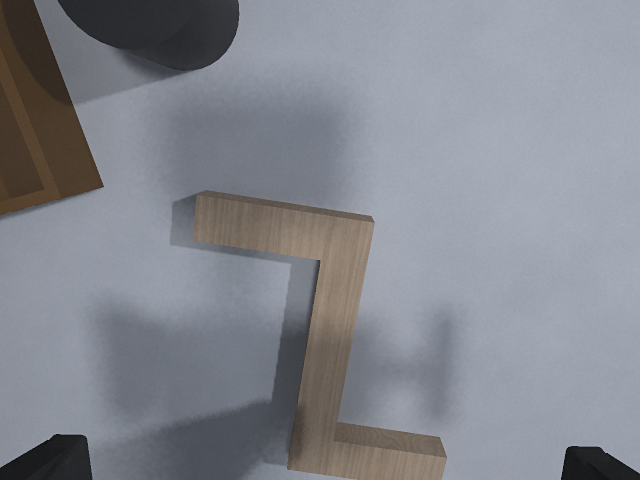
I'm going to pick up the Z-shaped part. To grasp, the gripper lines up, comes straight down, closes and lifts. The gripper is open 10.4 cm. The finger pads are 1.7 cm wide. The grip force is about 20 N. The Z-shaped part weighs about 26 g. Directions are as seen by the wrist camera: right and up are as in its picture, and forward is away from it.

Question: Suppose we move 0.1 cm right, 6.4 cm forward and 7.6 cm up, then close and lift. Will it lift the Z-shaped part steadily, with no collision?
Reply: No

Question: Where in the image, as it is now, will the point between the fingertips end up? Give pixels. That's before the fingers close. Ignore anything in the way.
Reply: [326, 176]

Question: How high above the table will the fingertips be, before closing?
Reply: 0.3 cm

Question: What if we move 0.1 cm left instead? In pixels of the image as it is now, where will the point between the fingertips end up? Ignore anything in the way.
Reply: [320, 478]

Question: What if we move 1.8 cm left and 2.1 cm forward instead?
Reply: [258, 437]

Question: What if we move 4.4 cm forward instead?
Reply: [322, 405]

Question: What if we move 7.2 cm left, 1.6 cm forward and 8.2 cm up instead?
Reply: [48, 128]

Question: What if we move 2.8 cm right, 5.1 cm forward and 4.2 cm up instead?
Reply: [405, 274]
